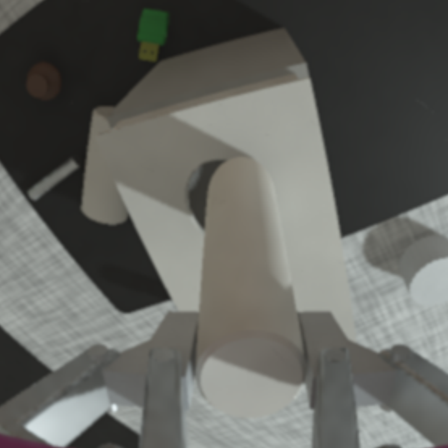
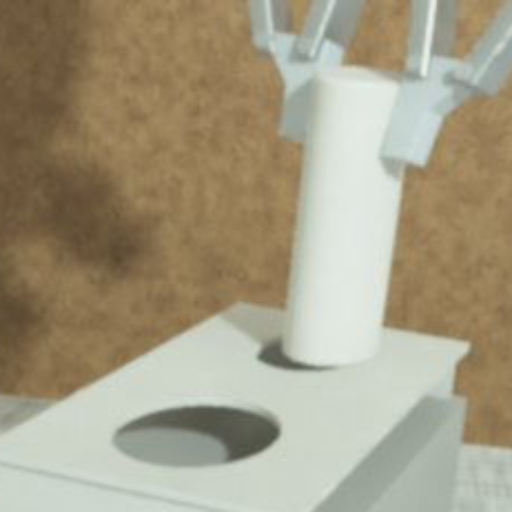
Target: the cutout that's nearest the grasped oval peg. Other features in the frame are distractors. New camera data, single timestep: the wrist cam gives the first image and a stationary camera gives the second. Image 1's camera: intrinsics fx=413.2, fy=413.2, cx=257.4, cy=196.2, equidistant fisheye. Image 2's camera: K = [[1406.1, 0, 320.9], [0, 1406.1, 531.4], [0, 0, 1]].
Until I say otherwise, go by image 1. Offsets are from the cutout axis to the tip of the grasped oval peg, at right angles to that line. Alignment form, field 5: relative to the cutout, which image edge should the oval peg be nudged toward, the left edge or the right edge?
Left edge
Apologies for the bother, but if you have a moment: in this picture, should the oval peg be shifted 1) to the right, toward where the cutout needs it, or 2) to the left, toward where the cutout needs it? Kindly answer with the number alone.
2
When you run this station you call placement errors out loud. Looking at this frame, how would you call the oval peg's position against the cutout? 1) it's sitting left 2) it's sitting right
2
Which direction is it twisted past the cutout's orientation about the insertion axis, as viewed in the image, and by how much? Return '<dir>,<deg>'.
clockwise,15
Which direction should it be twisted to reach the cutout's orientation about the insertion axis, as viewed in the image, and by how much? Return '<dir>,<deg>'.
counterclockwise,15
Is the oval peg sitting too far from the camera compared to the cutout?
No
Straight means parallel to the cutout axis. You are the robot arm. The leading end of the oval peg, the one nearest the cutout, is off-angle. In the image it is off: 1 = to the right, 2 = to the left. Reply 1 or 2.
2
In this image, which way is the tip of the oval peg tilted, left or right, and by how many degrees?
Left, 3 degrees
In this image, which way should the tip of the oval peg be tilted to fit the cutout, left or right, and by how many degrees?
Right, 3 degrees
